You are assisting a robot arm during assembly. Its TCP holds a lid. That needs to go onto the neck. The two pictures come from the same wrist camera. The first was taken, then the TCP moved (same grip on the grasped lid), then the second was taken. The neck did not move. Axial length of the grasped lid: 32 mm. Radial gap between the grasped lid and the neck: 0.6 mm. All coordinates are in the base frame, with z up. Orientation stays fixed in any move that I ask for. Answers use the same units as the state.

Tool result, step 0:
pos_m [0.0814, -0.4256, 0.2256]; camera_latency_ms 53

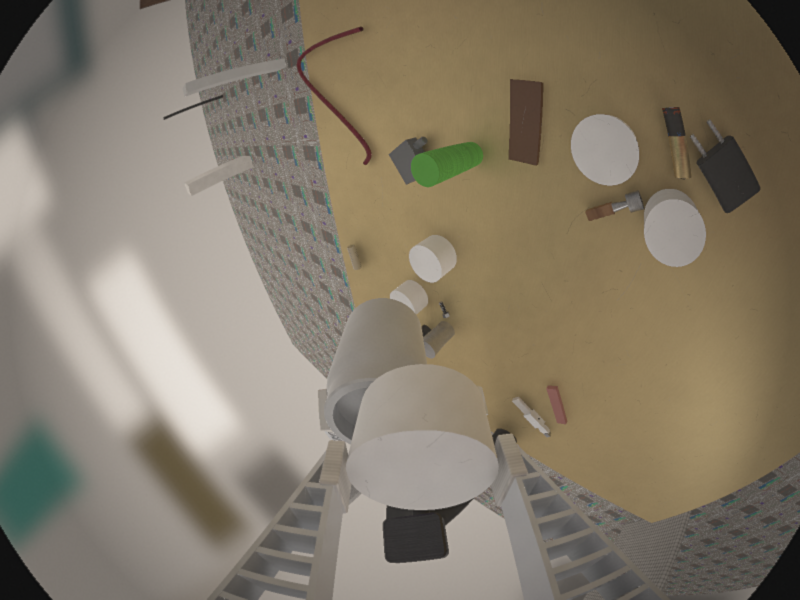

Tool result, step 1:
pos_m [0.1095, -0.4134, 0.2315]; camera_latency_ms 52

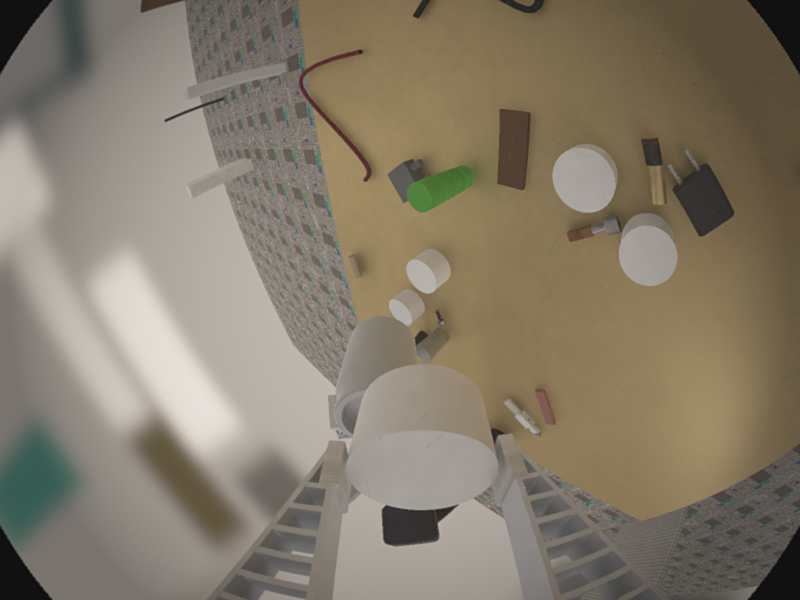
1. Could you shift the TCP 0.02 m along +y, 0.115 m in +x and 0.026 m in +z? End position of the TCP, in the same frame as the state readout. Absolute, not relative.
[0.2245, -0.3934, 0.2575]

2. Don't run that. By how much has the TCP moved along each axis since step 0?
[0.0281, 0.0122, 0.0059]

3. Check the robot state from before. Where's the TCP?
[0.1095, -0.4134, 0.2315]
